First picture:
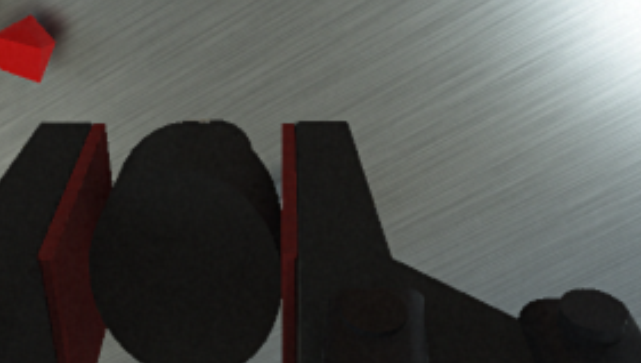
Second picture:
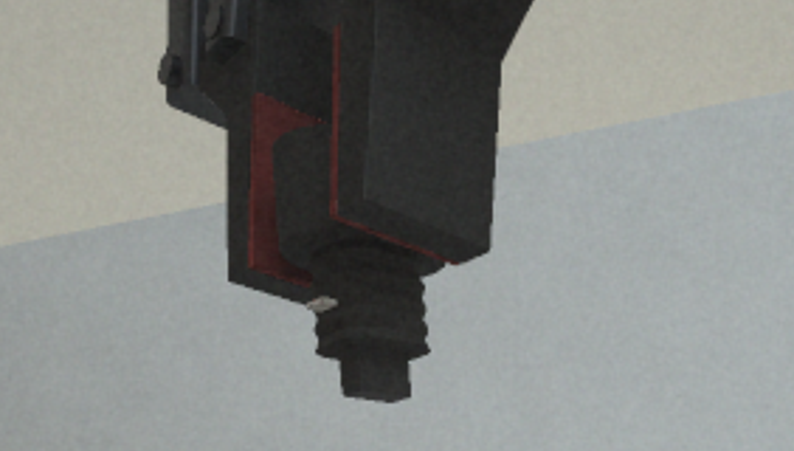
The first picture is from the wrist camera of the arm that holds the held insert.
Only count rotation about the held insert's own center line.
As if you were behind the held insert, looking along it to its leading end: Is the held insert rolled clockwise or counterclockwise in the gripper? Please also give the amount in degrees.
Counterclockwise, 5°
